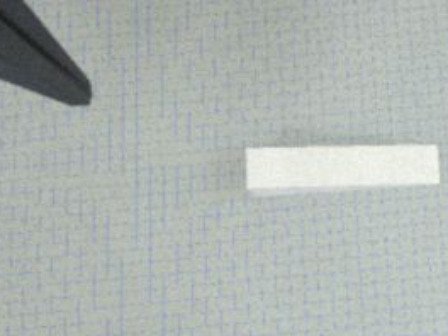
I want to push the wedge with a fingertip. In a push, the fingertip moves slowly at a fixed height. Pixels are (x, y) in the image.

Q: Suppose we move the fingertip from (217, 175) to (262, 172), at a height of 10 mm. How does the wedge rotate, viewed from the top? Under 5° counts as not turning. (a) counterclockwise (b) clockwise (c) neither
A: c
